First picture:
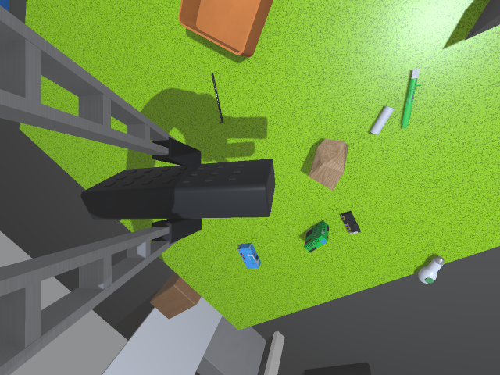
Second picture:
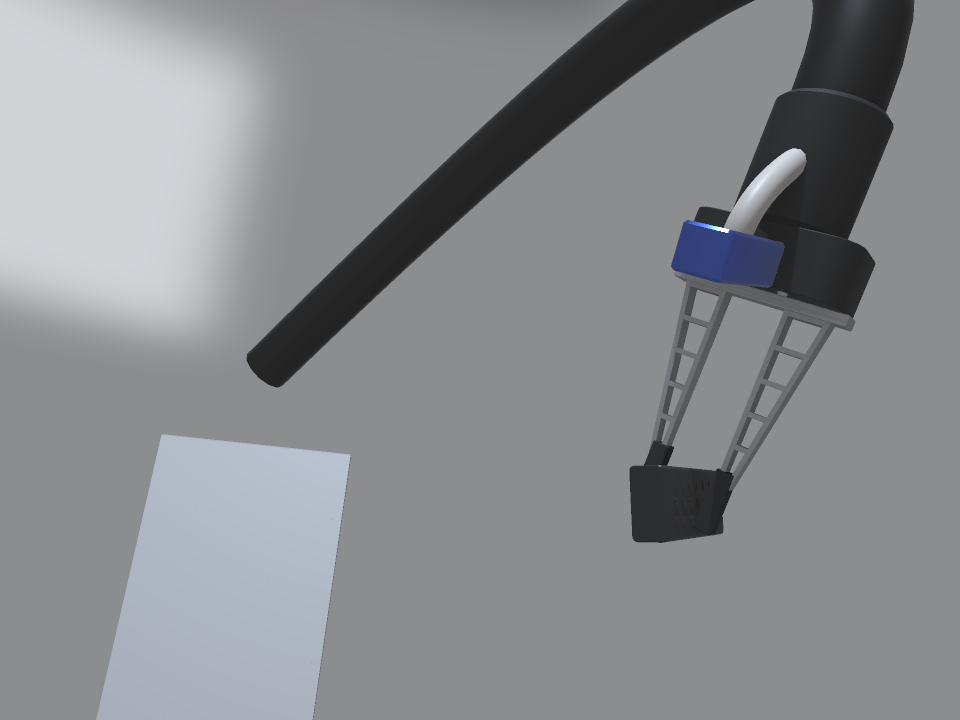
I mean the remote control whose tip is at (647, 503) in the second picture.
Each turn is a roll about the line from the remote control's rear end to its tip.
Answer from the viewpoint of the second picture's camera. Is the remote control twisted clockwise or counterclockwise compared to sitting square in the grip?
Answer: counterclockwise
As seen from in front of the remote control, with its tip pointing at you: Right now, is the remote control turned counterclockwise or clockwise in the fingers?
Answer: counterclockwise
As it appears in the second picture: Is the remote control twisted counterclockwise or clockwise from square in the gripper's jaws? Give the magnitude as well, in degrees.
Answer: 26 degrees counterclockwise
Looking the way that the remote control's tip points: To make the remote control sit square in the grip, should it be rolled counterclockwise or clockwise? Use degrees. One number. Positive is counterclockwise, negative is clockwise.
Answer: 26
